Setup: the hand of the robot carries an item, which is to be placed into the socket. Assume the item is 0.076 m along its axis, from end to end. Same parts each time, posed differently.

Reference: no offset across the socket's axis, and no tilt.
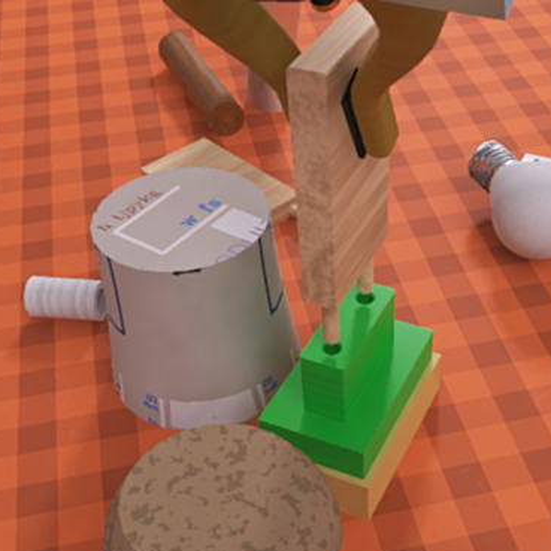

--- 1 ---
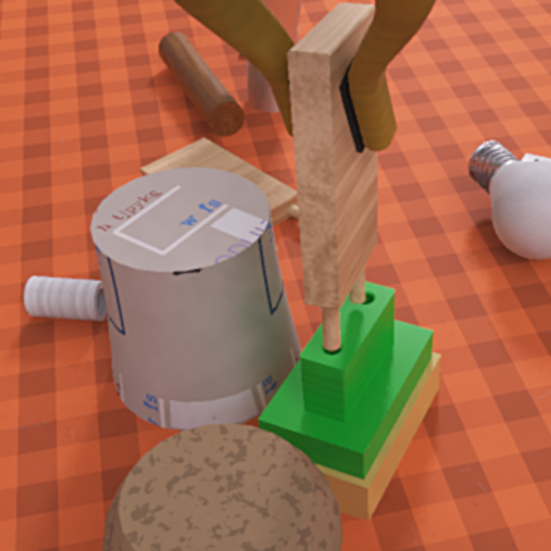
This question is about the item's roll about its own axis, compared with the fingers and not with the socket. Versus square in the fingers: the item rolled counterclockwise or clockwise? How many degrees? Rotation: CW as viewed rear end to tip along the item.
counterclockwise, 7°
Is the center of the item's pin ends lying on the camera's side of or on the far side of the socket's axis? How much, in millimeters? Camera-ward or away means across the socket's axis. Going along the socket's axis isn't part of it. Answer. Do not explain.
camera's side, 4 mm

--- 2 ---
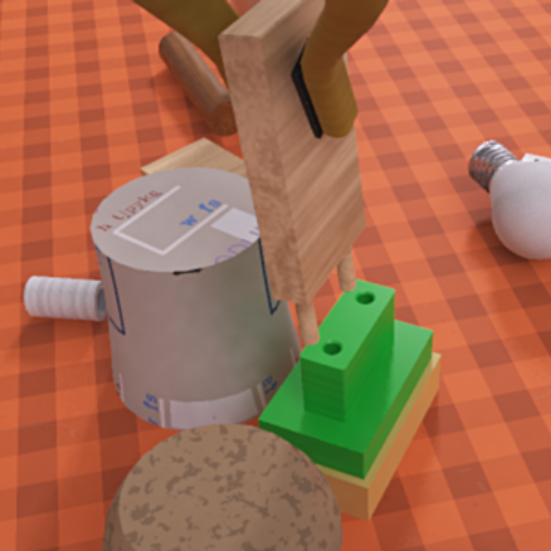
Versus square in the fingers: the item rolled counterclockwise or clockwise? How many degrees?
0°
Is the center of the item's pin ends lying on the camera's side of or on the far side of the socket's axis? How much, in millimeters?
camera's side, 13 mm

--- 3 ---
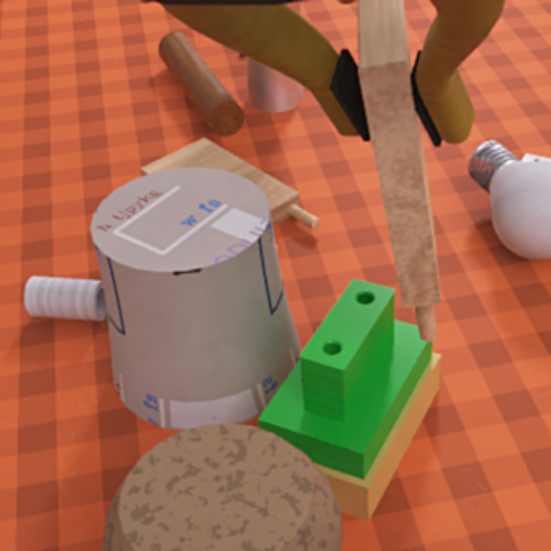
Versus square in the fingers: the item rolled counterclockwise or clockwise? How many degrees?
counterclockwise, 24°
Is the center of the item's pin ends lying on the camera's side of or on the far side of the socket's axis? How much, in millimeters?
camera's side, 8 mm

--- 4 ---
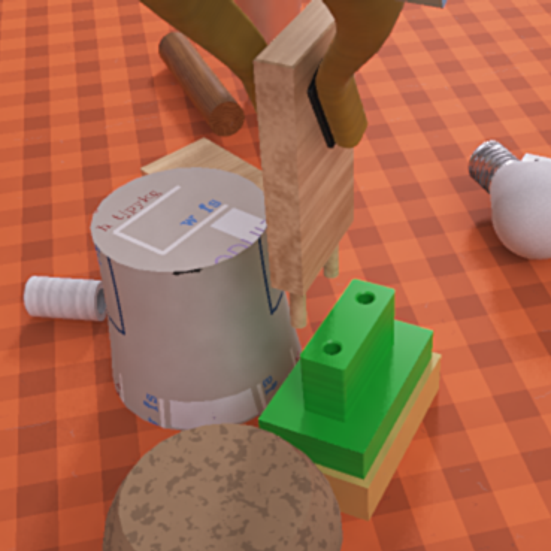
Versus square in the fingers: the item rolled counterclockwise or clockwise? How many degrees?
counterclockwise, 4°
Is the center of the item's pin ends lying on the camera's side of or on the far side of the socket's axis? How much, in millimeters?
far side, 7 mm
